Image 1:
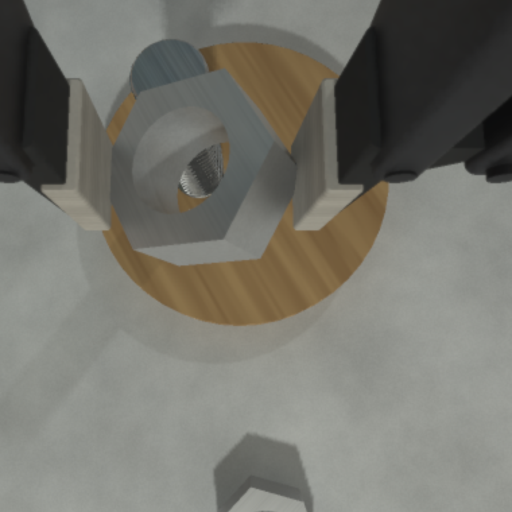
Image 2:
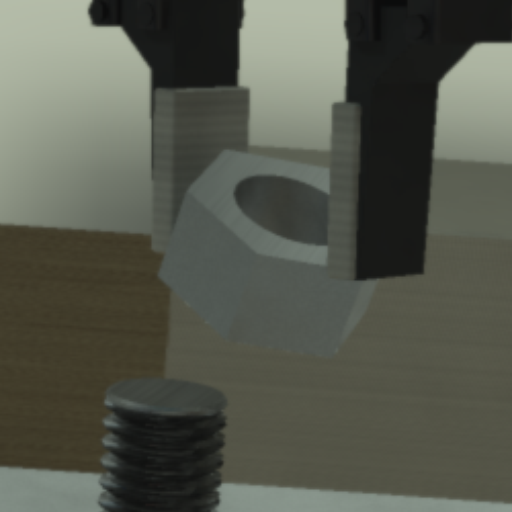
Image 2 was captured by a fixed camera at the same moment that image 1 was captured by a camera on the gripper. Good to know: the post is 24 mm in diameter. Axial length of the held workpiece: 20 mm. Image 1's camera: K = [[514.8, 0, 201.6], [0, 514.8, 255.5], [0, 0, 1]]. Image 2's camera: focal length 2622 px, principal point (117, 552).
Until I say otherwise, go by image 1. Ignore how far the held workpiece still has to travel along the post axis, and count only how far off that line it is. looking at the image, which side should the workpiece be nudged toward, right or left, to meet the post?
left
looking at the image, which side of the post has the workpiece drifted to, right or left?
right
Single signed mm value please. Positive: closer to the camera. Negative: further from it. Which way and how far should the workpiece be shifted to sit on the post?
-41
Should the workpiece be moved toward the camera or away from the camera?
away from the camera
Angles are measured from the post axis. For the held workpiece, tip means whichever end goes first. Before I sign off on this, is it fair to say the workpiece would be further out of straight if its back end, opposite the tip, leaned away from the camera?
Yes
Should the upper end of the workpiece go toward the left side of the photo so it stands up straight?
No
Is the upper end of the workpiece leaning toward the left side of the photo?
Yes
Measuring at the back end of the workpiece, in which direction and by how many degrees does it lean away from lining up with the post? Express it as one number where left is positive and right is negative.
+20.9°
